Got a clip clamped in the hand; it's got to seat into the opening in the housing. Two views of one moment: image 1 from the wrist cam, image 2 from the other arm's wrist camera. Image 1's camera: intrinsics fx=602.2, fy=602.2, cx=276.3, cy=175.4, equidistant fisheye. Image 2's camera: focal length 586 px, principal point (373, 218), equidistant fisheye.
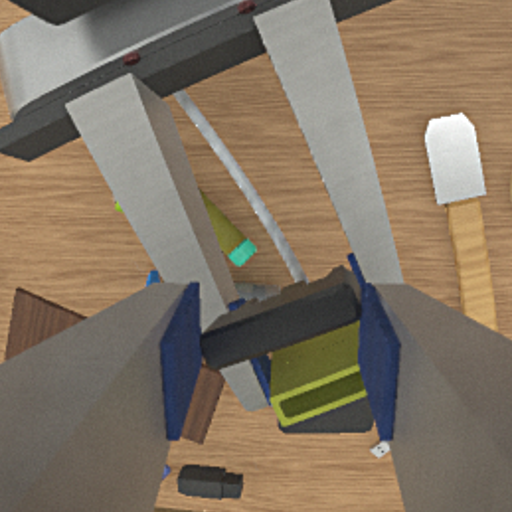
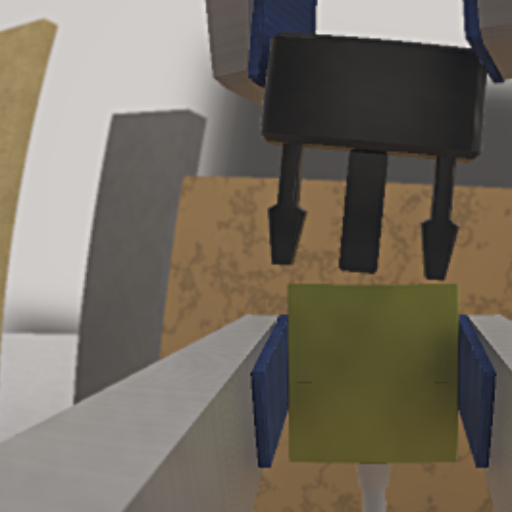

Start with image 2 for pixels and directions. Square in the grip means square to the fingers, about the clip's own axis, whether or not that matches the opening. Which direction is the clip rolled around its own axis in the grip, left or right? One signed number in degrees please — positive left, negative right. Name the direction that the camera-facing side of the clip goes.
-22

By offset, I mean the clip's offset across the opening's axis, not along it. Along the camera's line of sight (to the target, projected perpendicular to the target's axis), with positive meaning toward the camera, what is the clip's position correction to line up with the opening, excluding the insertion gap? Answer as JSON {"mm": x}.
{"mm": -27.8}

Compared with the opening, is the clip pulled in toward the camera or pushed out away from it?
Pulled in

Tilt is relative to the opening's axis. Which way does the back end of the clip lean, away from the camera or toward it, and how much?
Toward the camera, 8 degrees.

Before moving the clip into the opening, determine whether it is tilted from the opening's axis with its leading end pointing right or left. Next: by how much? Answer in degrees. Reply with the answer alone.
Left, 5°

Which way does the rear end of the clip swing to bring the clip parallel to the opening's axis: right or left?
Left

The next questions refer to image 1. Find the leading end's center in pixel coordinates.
(298, 291)

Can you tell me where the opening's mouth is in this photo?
(333, 391)

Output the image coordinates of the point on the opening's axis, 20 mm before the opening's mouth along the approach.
(340, 432)

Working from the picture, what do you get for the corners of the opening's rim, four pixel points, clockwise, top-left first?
(277, 401), (382, 361), (389, 379), (286, 419)

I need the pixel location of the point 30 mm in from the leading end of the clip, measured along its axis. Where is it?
(278, 327)

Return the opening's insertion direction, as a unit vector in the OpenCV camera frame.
[0.01, -0.11, 0.99]

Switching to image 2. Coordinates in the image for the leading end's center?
(358, 271)

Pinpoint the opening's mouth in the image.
(373, 284)

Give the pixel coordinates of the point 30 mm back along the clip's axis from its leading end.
(378, 59)

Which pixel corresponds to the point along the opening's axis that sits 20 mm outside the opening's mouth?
(373, 178)

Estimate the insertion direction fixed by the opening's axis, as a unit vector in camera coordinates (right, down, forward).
[0.00, 0.99, -0.13]

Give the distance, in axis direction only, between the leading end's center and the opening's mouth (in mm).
1.5 mm

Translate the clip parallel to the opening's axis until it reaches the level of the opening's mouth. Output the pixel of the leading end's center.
(358, 282)

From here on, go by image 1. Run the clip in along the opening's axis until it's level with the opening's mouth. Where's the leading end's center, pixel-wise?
(297, 290)

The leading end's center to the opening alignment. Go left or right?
Right

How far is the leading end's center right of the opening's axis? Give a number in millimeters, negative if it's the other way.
-5.1
